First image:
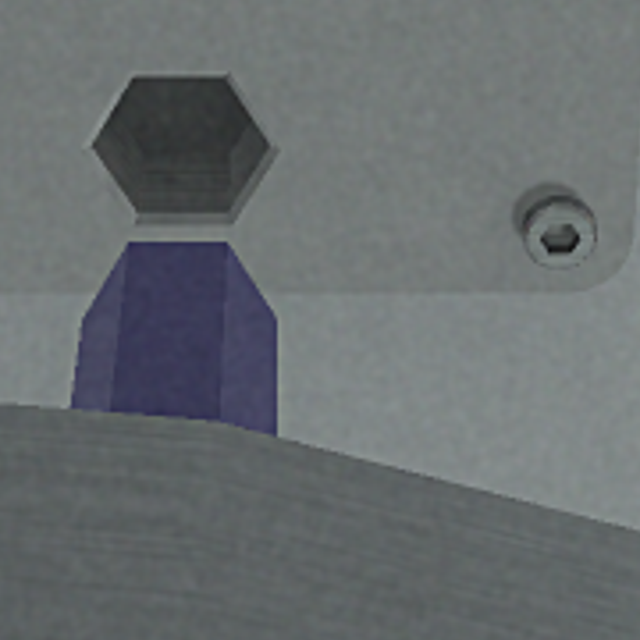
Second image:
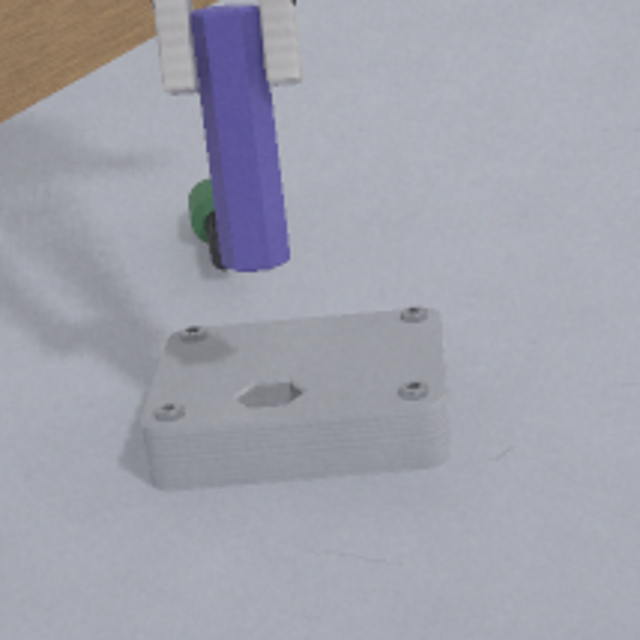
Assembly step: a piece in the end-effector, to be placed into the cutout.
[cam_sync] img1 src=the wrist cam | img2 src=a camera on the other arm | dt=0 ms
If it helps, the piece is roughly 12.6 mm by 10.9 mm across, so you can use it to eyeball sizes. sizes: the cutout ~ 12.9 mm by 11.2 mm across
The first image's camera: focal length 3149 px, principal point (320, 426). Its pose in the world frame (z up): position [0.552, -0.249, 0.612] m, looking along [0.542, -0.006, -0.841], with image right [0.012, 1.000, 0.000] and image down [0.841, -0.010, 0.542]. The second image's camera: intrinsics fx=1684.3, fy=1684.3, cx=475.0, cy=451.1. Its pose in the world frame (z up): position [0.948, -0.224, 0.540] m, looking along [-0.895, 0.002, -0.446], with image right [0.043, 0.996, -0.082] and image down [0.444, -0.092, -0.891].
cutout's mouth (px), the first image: (180, 150)
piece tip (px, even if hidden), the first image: (180, 314)
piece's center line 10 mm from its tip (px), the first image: (175, 382)
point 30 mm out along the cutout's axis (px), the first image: (162, 371)
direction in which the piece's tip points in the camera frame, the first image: [-0.01, -0.45, 0.89]
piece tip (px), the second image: (256, 265)
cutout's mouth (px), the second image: (269, 392)
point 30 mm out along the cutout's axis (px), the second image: (247, 242)
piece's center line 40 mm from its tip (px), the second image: (229, 41)
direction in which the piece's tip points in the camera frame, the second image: [0.08, 0.93, 0.35]
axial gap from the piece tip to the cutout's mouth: 25.1 mm
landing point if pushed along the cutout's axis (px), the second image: (275, 389)
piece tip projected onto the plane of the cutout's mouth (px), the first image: (193, 135)
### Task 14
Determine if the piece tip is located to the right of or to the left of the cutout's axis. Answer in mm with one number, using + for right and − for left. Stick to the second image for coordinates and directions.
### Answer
1.1
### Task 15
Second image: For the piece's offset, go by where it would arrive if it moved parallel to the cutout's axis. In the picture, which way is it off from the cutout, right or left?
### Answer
right
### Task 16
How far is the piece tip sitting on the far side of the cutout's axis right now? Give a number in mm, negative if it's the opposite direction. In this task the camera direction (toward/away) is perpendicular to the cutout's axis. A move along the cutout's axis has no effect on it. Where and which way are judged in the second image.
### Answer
1.1
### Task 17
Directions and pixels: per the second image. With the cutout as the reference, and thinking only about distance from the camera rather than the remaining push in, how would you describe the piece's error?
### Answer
Further from the camera than the target
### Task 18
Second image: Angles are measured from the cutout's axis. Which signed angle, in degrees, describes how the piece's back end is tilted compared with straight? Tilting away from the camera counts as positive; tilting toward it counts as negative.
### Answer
+6°
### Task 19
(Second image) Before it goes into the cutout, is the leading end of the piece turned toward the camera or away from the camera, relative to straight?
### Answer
toward
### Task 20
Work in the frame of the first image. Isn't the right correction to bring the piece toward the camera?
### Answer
No
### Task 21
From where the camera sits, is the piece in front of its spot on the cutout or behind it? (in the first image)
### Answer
in front
